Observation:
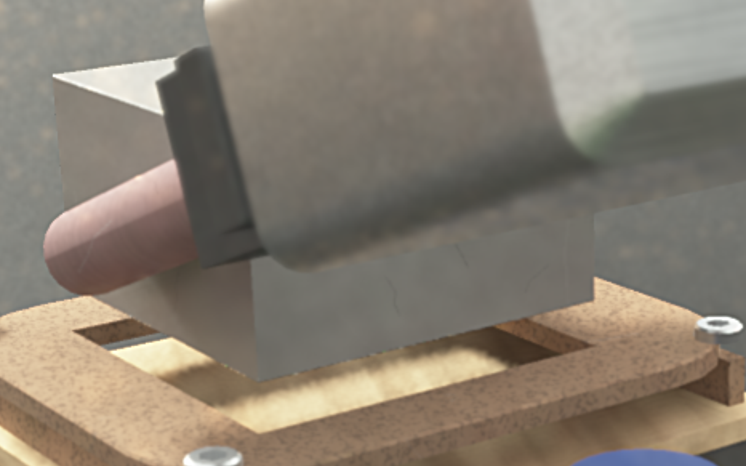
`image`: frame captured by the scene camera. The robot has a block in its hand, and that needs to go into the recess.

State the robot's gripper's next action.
It's lined up and straight, so slide it straight in.
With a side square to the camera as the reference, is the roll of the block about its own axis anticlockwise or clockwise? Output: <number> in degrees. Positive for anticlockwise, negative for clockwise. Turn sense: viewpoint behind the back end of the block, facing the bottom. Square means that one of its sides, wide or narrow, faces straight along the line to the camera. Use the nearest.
31
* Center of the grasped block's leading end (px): [329, 294]
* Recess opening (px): [329, 338]
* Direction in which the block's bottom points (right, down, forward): [0.01, 0.95, 0.33]
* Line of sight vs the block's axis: 73 degrees
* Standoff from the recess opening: 7 mm
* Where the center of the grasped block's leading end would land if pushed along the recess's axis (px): [331, 337]
